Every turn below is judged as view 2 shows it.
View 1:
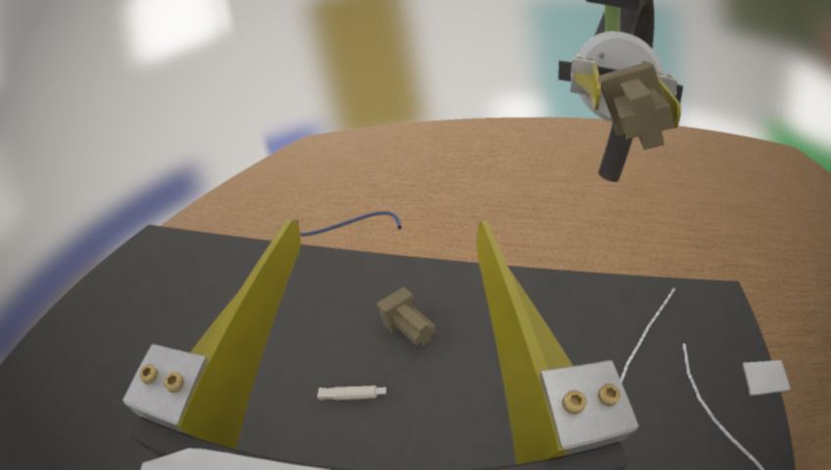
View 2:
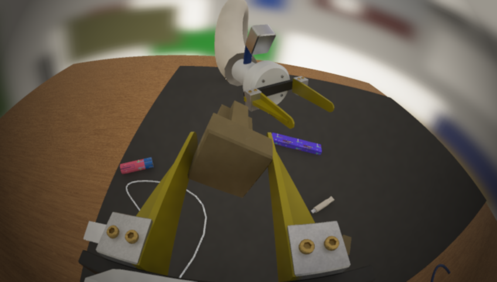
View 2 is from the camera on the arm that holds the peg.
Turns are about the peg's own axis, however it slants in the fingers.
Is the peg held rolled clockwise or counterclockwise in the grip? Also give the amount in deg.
27 degrees clockwise
